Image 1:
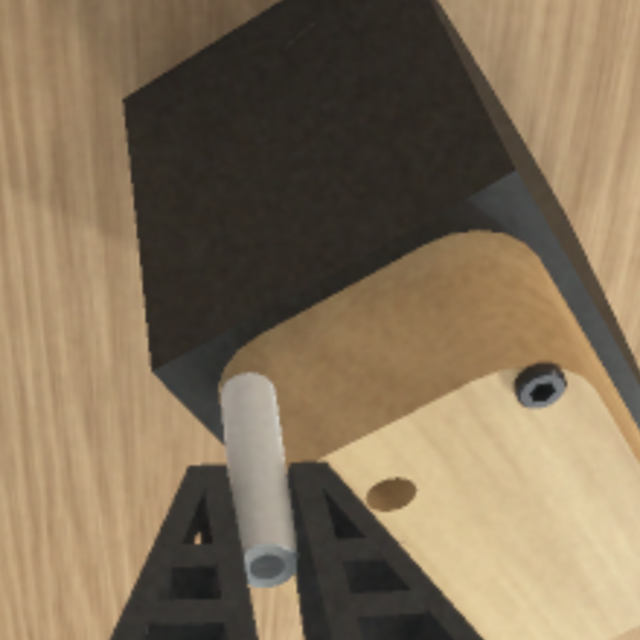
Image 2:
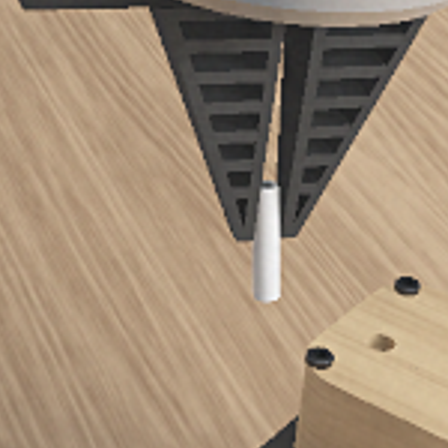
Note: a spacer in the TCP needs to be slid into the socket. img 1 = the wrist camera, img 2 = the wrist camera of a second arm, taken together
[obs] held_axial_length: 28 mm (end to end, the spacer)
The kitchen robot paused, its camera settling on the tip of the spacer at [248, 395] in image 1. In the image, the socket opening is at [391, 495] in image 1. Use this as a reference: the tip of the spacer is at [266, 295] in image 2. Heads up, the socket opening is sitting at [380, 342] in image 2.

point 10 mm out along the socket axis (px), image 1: [405, 555]
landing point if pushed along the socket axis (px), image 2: [265, 301]
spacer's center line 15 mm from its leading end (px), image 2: [265, 237]
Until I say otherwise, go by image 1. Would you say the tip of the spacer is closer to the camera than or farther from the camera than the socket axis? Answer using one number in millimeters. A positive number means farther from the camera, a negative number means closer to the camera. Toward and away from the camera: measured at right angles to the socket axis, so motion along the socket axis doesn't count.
-26.1
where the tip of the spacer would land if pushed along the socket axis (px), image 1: [246, 384]
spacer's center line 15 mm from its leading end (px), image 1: [257, 480]
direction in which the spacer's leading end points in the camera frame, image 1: [0.07, -0.51, 0.86]
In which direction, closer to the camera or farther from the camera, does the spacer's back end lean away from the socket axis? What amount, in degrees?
9 degrees closer
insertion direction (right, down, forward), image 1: [0.00, -0.62, 0.78]
